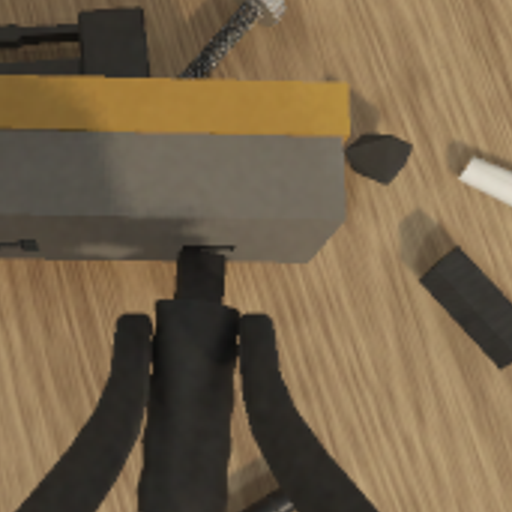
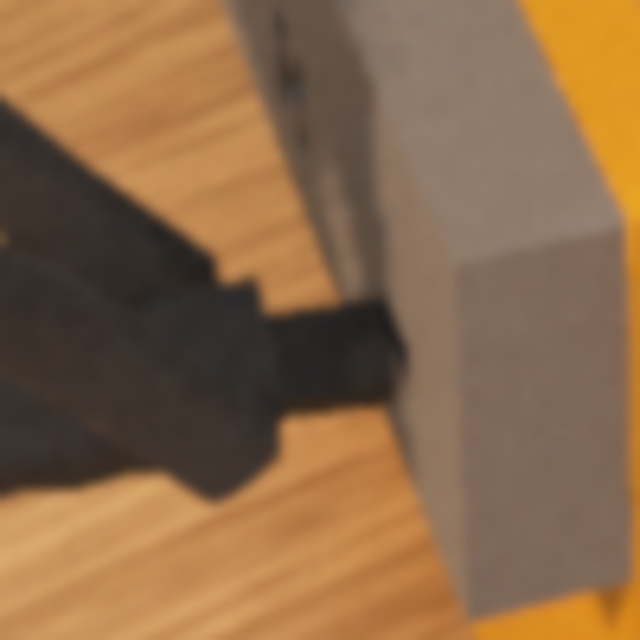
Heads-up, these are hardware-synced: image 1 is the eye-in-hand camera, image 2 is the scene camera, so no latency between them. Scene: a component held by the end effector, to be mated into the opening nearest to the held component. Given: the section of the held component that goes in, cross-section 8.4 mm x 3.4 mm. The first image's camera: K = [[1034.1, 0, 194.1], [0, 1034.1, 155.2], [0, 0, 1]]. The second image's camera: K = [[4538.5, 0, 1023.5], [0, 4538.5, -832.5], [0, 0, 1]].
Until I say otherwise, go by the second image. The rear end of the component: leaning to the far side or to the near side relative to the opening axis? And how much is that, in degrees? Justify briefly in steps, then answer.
If it were straight, the component would be seen about 80° from end-on
It's seen about 81° from end-on
Its rear end leans 81 - 80 = 1° to the far side, so its tip points to the near side
Answer: 1° to the far side
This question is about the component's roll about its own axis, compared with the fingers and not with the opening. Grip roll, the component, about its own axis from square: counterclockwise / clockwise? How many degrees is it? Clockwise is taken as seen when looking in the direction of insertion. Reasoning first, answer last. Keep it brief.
Across its tip, its midline runs from (379, 309) to (394, 393)
Square in the fingers, that would run from (378, 322) to (395, 380)
So it's rolled about 22° clockwise
Answer: 22° clockwise
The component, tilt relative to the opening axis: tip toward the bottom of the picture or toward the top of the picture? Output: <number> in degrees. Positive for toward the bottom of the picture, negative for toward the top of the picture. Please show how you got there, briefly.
Tip at (386, 351)
30 mm back along its center line: (23, 401)
If it were straight, that would be at (28, 437)
The difference has a component of 36.6 px toward the top of the picture
At about 12.51 px/mm, that's 36.6 / 12.51 = 2.9 mm
Its rear end leans asin(2.9 / 30) = 6° that way, so its tip points toward the bottom of the picture
Answer: 6
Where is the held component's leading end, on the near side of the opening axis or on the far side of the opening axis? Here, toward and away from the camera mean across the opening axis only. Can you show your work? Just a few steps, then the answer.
The second image: tip at (386, 351), opening at (395, 335)
The first image: tip at (202, 253), opening at (208, 247)
Let g be the gap along the axis, d the offset away from the second image's camera, and s the offset downward in the second image
s ≈ 1.1 mm
In the second image it looks 0.9 mm out along the axis: 0.98 g + 0.17 d = 0.9
In the first image it looks -1.1 mm across the axis (right is positive): -0.79 d + 0.61 s = -1.1
Solving: g = 0.5 mm, d = 2.2 mm
Answer: far side
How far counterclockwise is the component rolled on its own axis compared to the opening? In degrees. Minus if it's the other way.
-19
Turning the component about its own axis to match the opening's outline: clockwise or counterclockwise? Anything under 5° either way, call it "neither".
counterclockwise
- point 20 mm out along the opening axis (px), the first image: (208, 359)
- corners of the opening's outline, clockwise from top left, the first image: (182, 245), (235, 245), (232, 250), (181, 250)
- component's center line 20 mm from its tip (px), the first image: (193, 362)
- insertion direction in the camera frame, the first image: [0.00, -0.96, 0.29]
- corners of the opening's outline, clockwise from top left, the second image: (379, 278), (409, 350), (411, 393), (381, 320)
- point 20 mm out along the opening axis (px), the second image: (158, 392)
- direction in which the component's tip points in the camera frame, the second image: [0.95, -0.06, 0.30]
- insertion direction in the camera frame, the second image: [0.93, -0.15, 0.35]
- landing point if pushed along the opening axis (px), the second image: (393, 349)
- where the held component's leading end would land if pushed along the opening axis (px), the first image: (202, 250)
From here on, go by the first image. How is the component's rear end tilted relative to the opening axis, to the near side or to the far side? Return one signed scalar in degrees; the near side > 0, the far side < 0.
4
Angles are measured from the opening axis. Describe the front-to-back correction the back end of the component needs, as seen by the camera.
Leaning away from the camera
